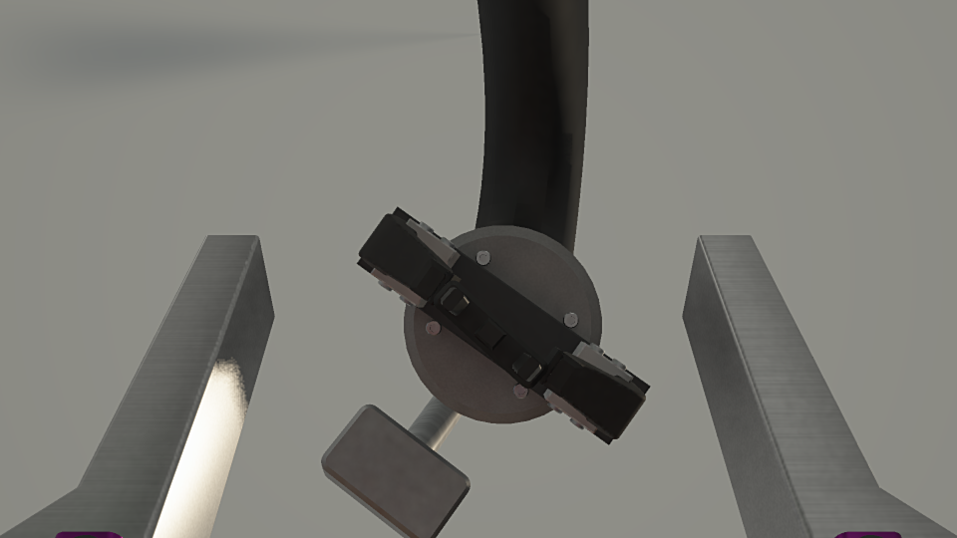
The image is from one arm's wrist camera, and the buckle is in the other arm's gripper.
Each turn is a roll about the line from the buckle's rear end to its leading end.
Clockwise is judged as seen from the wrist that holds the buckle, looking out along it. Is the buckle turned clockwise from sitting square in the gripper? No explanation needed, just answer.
no
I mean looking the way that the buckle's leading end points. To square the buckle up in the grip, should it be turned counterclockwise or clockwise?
clockwise
